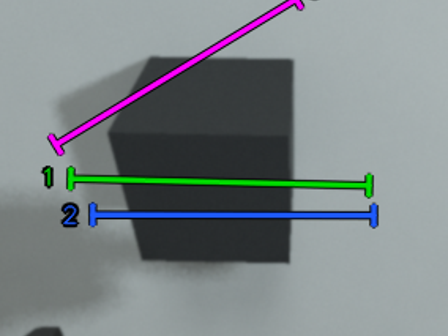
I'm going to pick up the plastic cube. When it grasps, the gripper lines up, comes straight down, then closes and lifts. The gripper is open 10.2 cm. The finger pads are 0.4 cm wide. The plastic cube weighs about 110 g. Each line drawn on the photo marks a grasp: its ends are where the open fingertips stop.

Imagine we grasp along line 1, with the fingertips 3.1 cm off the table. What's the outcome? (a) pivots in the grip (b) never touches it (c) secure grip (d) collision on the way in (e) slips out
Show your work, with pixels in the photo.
Open fingertips: (70, 178) and (369, 185)
Way in: clear.
The fingers overlap it by 2.0 cm from their tips.
Width at the pads: 4.9 cm
Once gripped, the pads press on it head-on.
Weight: about 110 g
Center of mass: (219, 158), 0.6 cm horizontally from the middle of where it's gripped
The pads can hold that.
Answer: c
